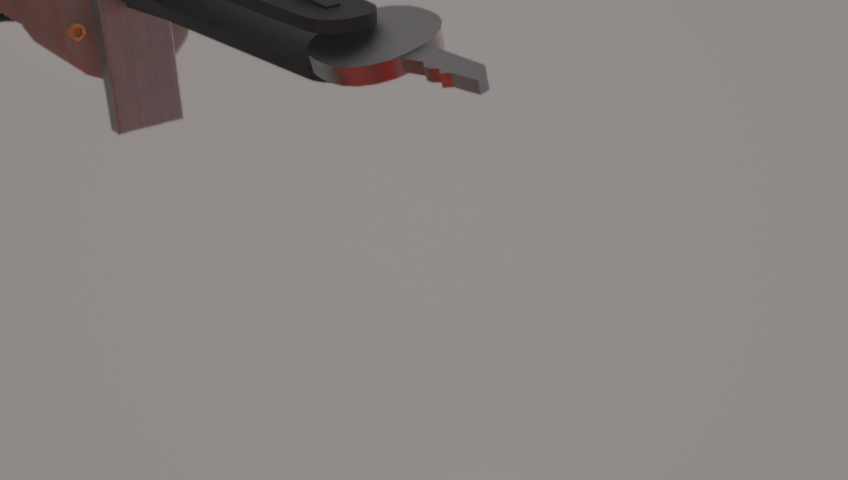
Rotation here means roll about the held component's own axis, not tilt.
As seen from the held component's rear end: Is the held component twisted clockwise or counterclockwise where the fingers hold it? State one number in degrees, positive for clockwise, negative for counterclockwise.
13
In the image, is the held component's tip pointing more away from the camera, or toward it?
Toward
